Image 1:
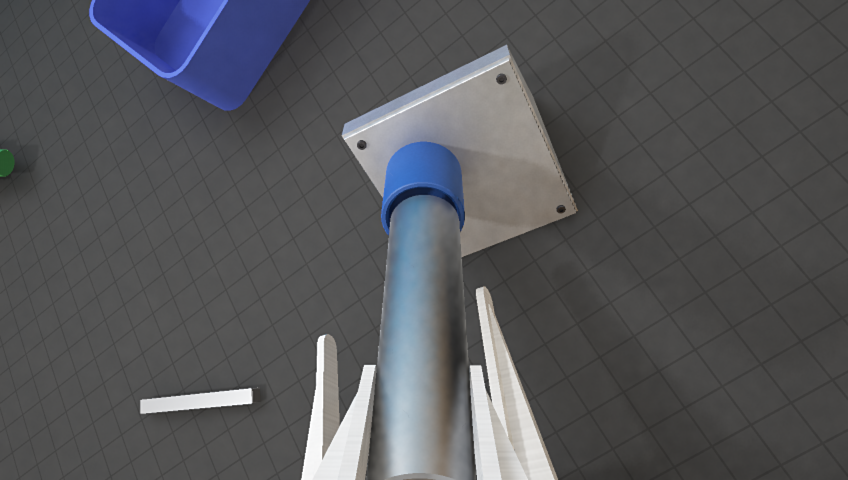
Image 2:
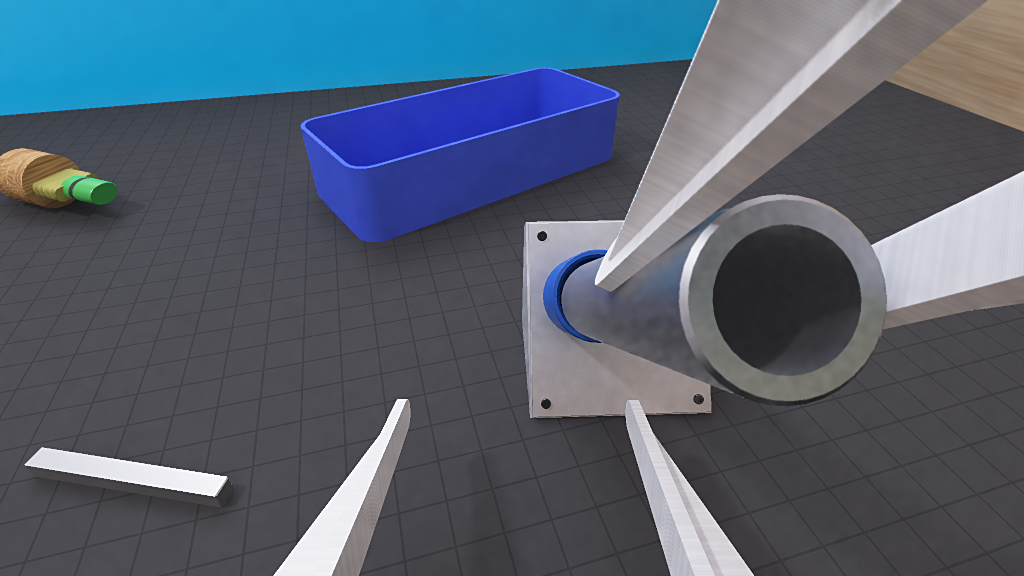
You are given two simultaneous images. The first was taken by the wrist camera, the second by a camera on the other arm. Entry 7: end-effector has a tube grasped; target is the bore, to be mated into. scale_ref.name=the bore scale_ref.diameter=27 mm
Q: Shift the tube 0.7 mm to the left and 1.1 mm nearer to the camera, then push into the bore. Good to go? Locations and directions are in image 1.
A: Yes. It's already straight, so go ahead.
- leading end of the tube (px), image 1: (424, 223)
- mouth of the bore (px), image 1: (422, 218)
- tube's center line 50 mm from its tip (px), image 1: (423, 315)
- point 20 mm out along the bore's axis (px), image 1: (422, 250)
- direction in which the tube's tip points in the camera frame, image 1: [0.02, -0.60, 0.80]
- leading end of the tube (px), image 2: (600, 299)
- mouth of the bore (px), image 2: (598, 295)
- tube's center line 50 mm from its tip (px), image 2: (641, 299)
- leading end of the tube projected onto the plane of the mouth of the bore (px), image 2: (598, 299)
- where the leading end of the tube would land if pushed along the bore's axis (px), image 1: (424, 220)

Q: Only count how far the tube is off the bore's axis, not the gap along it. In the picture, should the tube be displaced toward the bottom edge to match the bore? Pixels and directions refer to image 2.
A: No

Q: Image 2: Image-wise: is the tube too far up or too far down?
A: Too far down
